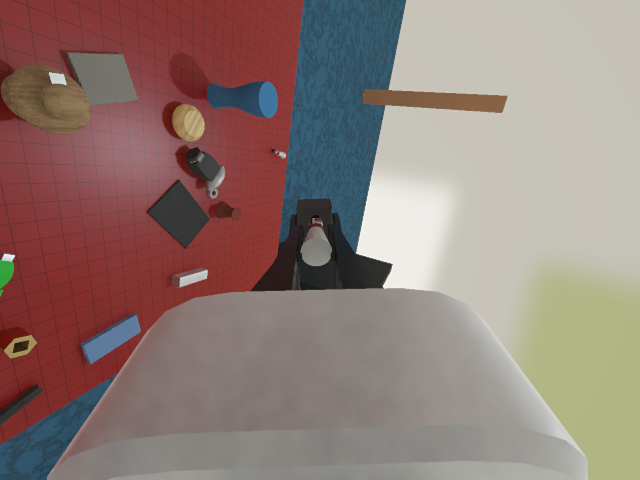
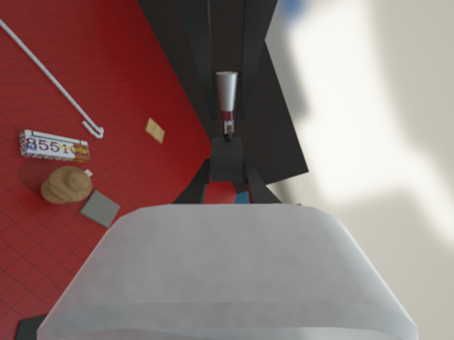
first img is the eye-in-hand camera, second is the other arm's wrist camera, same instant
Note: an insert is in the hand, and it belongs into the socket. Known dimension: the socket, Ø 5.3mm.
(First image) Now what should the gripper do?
It's lined up and straight, so push it straight in.
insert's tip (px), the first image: [315, 220]
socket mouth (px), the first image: [315, 219]
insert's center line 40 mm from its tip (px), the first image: [316, 250]
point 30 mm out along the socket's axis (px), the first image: [316, 239]
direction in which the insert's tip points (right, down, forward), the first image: [-0.02, -0.41, 0.91]
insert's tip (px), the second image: [227, 137]
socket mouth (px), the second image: [227, 140]
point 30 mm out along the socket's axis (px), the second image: [227, 98]
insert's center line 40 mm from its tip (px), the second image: [227, 77]
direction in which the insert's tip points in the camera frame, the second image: [0.00, 0.84, 0.55]
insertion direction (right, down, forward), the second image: [0.00, 0.84, 0.55]
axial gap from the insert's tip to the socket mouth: 0.002 m
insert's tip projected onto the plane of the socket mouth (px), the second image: [227, 140]
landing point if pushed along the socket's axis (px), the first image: [315, 219]
